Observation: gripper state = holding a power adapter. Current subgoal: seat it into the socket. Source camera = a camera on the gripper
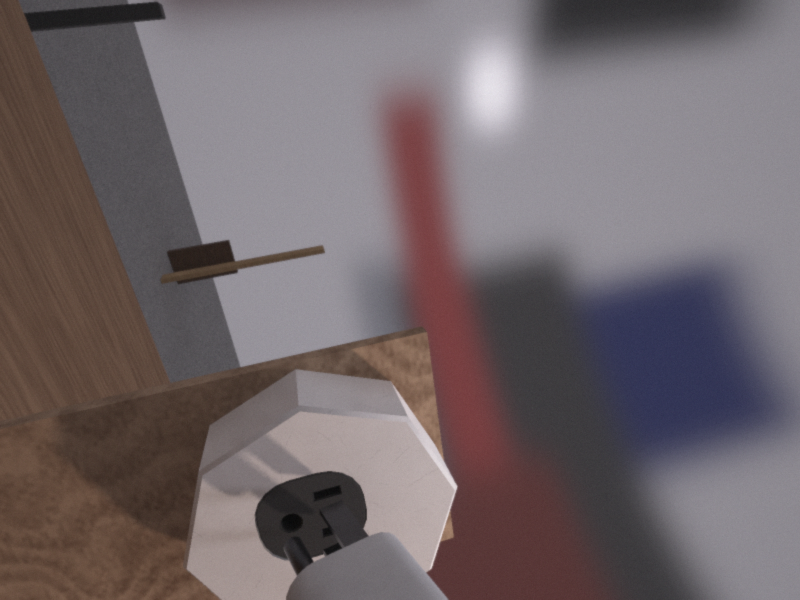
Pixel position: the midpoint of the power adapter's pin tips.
[313, 534]

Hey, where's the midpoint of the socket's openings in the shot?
[312, 517]

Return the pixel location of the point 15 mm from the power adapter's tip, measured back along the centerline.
[337, 573]

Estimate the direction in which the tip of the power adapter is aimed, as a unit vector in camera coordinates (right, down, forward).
[-0.52, -0.22, 0.83]

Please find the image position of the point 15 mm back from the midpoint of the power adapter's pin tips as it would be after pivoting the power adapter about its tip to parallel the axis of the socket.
[318, 582]

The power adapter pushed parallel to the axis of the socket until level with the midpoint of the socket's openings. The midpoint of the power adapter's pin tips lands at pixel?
[311, 513]

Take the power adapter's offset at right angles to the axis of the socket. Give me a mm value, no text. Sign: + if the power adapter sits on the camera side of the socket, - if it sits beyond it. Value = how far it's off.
1.1

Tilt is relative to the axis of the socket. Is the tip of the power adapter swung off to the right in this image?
No.

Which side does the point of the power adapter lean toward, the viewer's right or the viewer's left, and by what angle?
The viewer's left, 18°

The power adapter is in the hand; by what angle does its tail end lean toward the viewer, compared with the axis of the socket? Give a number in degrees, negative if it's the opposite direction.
2

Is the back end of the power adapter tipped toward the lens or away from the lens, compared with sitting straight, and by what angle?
Toward the lens, 2°

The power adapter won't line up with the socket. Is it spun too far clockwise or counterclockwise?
It's spun 7° too far clockwise.
